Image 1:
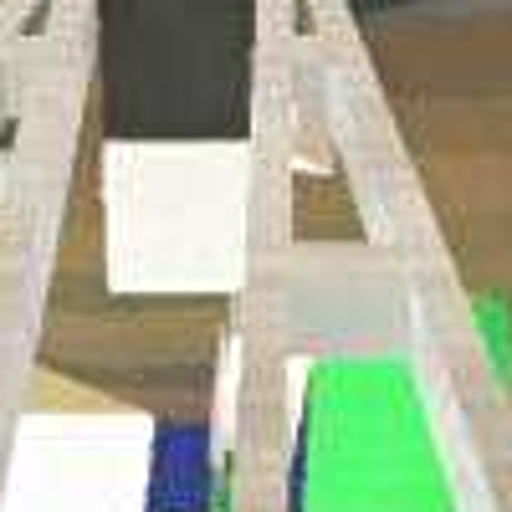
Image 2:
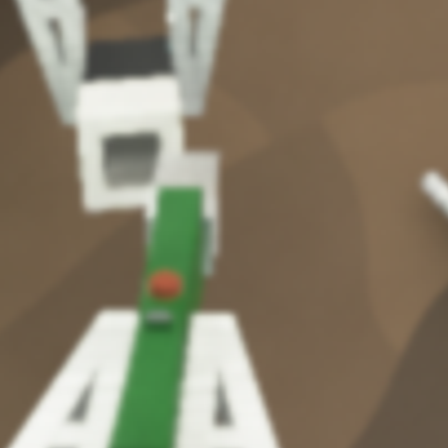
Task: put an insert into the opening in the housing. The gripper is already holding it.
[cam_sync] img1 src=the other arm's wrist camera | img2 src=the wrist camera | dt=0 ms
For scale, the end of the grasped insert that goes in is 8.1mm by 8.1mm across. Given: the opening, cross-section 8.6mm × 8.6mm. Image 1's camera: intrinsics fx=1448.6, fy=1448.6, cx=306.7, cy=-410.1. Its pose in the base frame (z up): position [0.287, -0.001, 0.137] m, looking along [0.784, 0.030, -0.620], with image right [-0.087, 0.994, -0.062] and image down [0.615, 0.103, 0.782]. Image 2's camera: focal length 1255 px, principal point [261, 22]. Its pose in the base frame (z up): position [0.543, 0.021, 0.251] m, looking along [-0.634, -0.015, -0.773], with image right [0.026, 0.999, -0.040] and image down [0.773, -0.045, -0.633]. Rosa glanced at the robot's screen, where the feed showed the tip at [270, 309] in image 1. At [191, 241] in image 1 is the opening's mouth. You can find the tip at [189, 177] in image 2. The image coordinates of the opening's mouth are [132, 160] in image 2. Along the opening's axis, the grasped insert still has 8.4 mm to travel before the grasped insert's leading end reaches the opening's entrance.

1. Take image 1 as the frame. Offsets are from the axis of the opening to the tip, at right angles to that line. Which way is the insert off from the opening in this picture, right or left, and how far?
Right, 7.9 mm
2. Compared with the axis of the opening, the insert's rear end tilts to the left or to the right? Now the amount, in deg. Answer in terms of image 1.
Left, 6.8 degrees
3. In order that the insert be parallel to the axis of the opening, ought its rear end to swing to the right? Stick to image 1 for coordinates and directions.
Yes
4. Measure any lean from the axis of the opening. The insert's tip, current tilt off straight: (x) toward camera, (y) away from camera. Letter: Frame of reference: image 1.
x
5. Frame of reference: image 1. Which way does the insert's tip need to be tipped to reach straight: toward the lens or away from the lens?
Away from the lens, by 7.2°.
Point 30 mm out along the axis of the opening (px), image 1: [197, 480]
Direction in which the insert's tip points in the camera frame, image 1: [0.13, -0.92, -0.37]
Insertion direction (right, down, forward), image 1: [0.00, -0.97, -0.26]
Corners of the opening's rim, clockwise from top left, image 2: [100, 134], [160, 129], [164, 186], [104, 191]
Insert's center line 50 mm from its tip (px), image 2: [155, 408]
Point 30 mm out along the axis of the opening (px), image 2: [133, 244]
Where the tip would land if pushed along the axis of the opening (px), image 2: [187, 156]
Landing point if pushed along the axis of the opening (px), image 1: [270, 240]
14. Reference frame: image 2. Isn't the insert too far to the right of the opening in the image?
Yes
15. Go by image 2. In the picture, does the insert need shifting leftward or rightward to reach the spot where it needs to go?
It needs shifting leftward.
